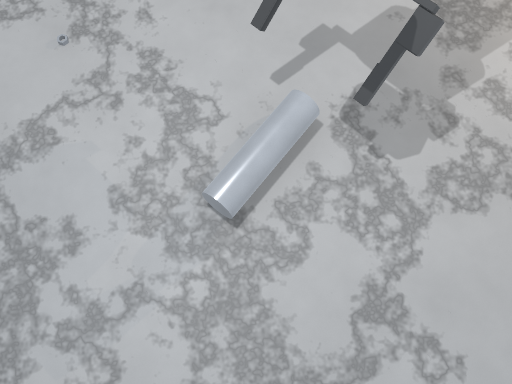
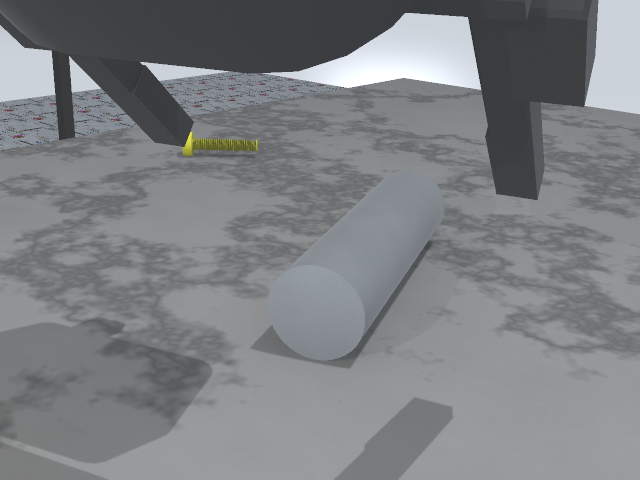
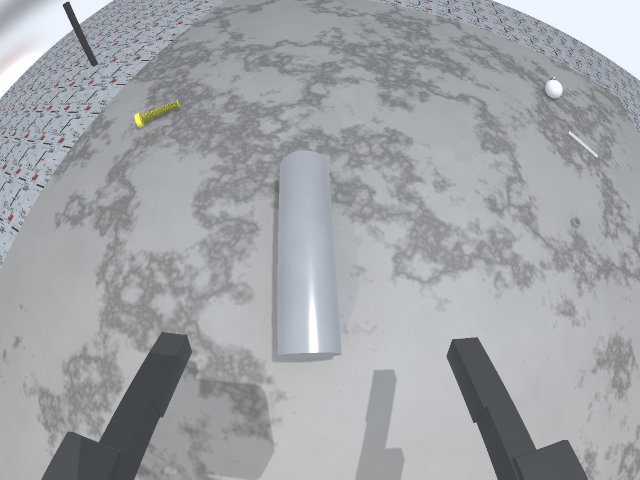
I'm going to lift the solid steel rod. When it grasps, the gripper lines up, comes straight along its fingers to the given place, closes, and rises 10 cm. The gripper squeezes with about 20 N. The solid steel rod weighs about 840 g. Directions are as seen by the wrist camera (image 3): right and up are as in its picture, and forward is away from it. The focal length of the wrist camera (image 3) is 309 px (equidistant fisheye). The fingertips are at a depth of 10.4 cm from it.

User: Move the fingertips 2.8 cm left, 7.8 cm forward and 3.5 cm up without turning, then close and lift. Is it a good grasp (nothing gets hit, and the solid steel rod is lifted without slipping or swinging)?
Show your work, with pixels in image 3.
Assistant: Open fingertips: [196, 245] and [353, 248]
Their height above the table: 1.5 cm
Way in: clear.
The fingers overlap it by 3.3 cm from their tips.
Width at the pads: 3.3 cm
Once gripped, the pads press on it head-on.
Weight: about 840 g
Center of mass: [306, 248]
The pads can hold that.
Answer: Yes.

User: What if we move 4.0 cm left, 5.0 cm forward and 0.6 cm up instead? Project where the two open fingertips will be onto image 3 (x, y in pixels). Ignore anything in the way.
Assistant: [160, 299] and [336, 308]

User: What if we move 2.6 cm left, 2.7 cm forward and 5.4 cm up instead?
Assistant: [161, 206] and [373, 207]
